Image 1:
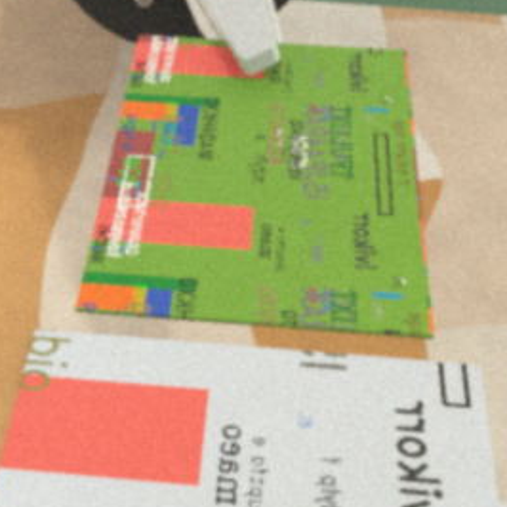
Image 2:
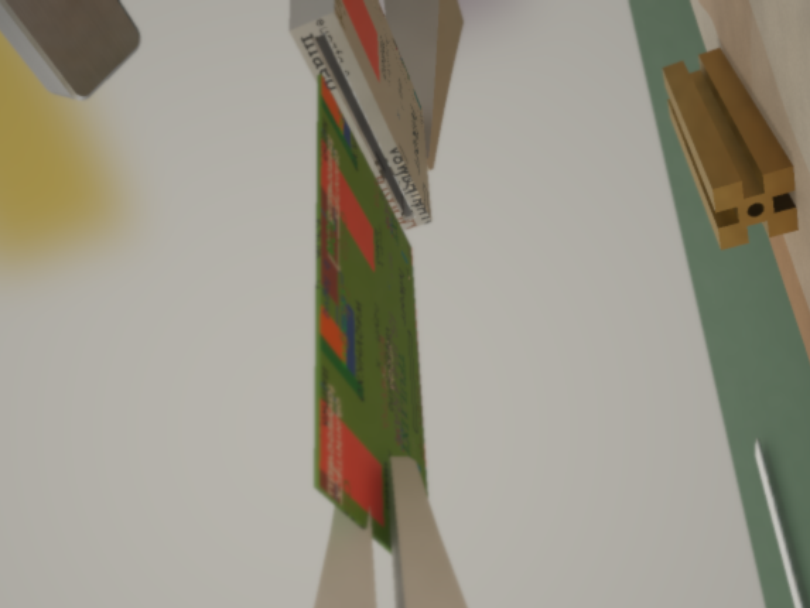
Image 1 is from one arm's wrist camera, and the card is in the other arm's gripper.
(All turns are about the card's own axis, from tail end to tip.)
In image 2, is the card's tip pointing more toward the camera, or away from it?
Away
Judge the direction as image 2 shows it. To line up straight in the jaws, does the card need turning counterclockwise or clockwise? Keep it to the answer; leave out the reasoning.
Clockwise
